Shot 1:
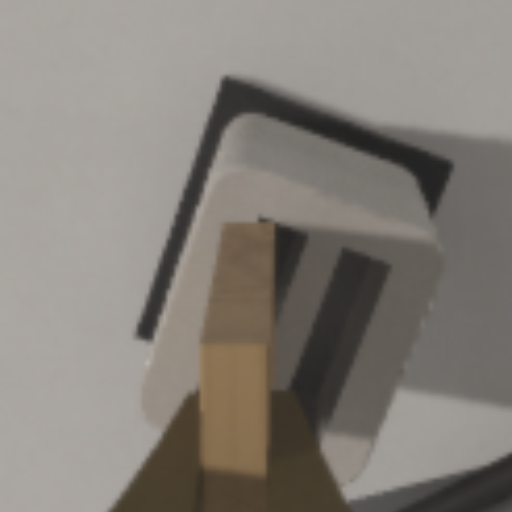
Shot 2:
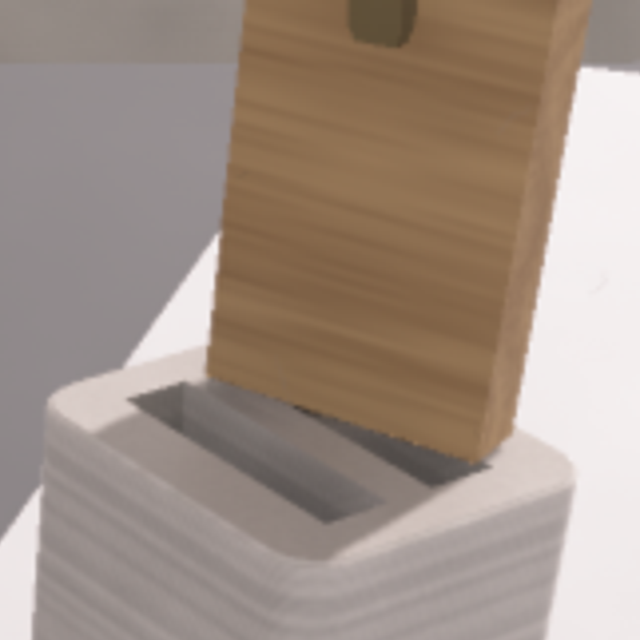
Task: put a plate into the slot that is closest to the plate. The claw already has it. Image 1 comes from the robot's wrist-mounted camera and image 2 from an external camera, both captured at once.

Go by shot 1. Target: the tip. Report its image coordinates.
(249, 323)

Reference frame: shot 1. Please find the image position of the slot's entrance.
(249, 320)

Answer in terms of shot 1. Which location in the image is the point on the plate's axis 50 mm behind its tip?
(238, 444)

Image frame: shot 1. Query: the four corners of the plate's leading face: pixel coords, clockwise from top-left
(223, 222), (274, 222), (273, 420), (224, 420)

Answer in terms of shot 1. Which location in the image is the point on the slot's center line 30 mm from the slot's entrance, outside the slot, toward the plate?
(242, 387)

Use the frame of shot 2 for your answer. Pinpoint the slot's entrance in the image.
(355, 416)

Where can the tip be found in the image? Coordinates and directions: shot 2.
(355, 406)

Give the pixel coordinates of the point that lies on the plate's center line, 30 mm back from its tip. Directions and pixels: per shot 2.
(400, 91)

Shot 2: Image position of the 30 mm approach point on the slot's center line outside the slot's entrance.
(399, 101)

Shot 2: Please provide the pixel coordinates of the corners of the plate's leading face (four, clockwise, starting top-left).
(204, 376), (242, 350), (512, 436), (476, 465)

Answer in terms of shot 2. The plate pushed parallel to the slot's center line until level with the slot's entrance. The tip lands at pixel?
(354, 415)

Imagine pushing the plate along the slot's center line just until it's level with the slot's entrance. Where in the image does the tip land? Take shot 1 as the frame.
(249, 321)

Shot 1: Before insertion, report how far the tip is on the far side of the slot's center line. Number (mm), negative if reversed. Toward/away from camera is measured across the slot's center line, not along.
0.2

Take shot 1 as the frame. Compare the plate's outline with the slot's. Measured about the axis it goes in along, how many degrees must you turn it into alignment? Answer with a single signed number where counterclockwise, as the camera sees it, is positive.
-20 degrees

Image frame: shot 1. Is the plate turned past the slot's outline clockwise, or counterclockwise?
counterclockwise

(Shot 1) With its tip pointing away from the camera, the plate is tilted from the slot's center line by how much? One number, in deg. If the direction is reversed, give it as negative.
1

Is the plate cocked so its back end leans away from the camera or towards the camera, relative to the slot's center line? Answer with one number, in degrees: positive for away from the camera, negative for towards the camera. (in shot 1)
-1

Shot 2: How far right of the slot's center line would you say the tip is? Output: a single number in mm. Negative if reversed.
-0.1
